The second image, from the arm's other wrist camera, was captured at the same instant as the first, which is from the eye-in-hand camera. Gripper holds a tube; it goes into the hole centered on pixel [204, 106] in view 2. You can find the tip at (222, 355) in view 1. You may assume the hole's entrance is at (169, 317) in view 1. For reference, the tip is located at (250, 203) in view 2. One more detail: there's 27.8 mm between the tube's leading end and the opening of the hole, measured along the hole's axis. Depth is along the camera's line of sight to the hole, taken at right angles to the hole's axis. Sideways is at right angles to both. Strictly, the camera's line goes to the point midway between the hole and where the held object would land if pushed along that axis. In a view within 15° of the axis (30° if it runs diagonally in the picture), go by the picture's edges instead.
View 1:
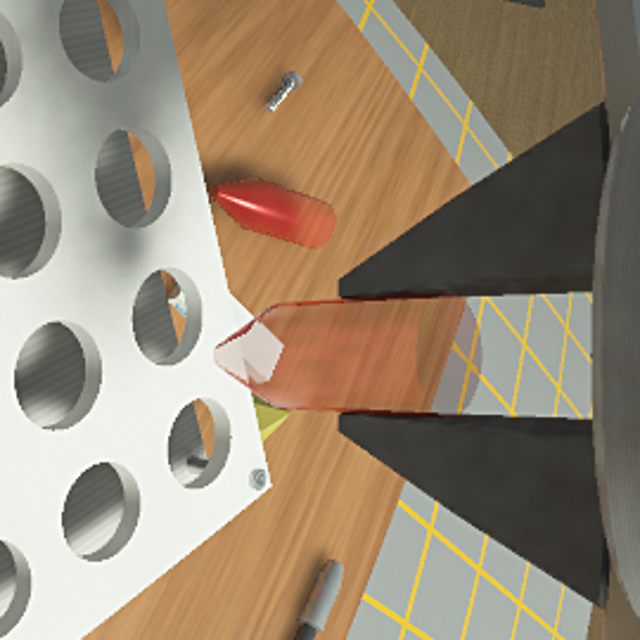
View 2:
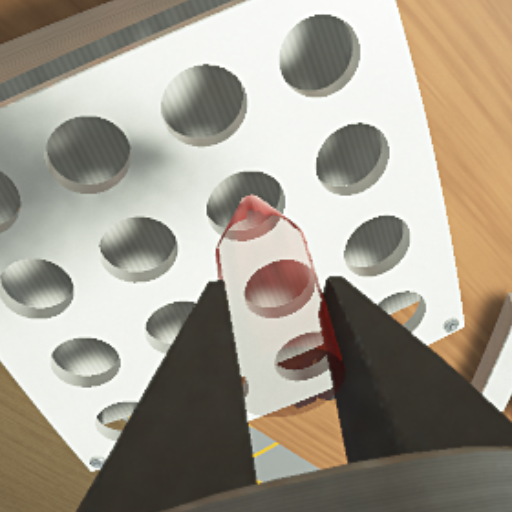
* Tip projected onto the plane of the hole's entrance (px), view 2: (227, 151)
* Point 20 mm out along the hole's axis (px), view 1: (236, 321)
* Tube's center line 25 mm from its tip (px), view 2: (267, 279)
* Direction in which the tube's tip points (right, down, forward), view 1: [-0.68, 0.00, 0.73]
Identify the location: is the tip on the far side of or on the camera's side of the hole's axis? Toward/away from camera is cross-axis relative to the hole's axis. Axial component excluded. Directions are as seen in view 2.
Far side
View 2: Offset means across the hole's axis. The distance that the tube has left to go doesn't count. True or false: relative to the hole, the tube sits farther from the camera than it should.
True
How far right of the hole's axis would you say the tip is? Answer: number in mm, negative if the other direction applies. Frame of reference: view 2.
0.7
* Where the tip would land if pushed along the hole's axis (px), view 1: (125, 345)
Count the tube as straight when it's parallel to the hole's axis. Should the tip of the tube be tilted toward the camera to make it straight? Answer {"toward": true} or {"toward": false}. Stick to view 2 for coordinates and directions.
{"toward": false}
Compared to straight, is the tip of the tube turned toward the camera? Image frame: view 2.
Yes
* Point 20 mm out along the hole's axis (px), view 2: (218, 138)
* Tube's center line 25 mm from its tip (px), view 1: (321, 355)
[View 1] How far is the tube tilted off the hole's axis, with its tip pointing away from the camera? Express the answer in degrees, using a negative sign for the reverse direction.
6.4
